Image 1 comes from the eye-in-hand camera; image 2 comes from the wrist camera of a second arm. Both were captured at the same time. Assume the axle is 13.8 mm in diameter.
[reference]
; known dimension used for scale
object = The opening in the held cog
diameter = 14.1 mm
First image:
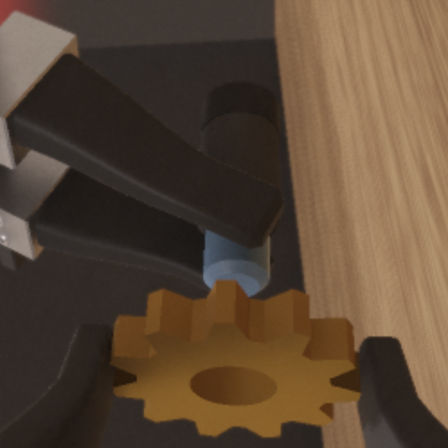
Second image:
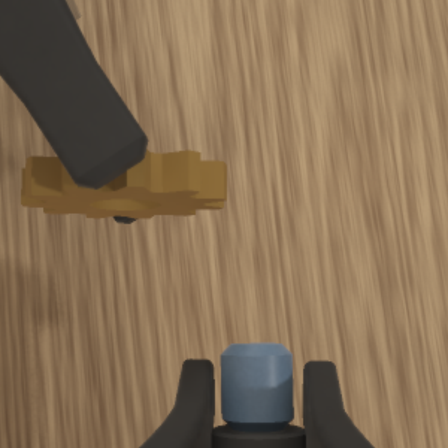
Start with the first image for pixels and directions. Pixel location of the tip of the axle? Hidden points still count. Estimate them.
[235, 286]
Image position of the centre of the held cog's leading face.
[234, 346]
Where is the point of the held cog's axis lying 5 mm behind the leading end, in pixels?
[233, 373]
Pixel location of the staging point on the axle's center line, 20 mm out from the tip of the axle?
[233, 374]
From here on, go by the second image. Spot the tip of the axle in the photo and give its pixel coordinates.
[256, 343]
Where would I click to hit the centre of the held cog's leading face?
[125, 205]
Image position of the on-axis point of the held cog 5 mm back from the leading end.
[125, 180]
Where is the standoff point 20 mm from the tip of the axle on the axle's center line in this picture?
[253, 240]
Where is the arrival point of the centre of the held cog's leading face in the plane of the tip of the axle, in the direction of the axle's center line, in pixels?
[125, 345]
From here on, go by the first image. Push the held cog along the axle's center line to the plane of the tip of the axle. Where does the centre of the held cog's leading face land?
[238, 213]
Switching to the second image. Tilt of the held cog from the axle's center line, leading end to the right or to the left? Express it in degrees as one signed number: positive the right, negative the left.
0
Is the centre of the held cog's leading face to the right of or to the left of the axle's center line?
left
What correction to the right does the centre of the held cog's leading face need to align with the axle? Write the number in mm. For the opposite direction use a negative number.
25
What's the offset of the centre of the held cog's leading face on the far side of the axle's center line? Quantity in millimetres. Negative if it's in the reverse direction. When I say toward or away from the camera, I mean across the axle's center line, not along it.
1
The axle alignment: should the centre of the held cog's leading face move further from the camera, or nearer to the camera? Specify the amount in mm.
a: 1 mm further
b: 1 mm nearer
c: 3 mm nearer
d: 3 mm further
b
